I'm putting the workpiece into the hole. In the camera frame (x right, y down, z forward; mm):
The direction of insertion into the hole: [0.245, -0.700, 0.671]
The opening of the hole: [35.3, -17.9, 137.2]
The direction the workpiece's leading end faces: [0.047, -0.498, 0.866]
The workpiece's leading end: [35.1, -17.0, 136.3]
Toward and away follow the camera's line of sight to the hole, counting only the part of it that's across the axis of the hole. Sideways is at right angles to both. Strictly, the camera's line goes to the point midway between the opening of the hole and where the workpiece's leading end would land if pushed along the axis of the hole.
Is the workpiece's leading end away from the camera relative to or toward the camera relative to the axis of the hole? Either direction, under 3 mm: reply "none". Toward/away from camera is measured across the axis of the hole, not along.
none
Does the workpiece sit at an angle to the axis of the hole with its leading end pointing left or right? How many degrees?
Left, 12.4°
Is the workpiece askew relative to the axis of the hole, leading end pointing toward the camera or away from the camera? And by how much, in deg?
Away, 15.6°
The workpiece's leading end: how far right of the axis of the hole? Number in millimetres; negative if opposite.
0.1
